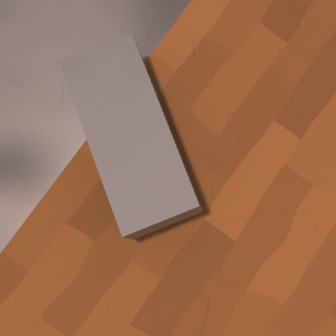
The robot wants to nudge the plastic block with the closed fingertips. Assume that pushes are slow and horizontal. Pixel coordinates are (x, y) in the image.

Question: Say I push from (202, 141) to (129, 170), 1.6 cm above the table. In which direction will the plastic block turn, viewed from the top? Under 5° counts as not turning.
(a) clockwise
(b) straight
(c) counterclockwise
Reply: a
